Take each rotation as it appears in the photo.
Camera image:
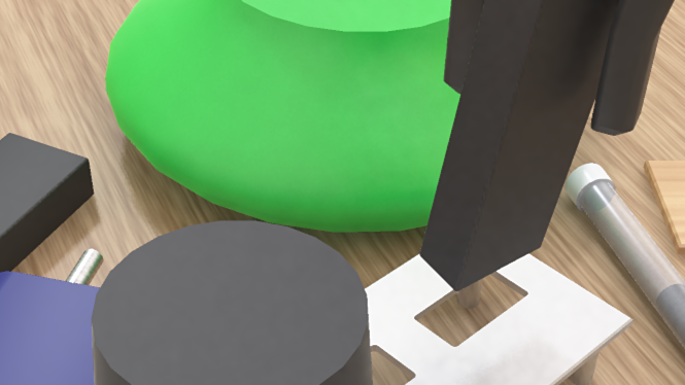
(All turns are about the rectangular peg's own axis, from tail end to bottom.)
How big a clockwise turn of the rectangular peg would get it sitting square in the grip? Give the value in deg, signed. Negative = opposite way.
-28

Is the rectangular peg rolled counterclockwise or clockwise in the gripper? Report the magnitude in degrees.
Clockwise, 28 degrees
